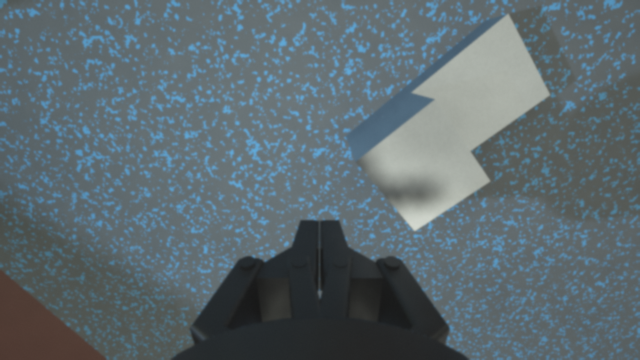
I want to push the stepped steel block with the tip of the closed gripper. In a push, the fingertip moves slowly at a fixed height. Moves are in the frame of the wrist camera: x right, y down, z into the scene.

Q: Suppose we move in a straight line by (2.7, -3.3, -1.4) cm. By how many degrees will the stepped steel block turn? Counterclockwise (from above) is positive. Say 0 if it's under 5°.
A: -18
